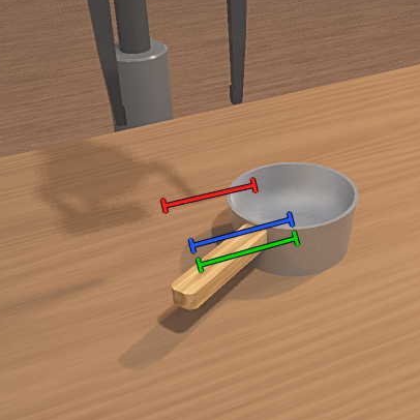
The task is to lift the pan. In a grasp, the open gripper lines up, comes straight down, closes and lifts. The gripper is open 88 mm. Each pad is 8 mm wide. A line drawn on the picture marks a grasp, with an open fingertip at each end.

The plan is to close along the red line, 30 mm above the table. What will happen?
The fingers miss it, and close on air.
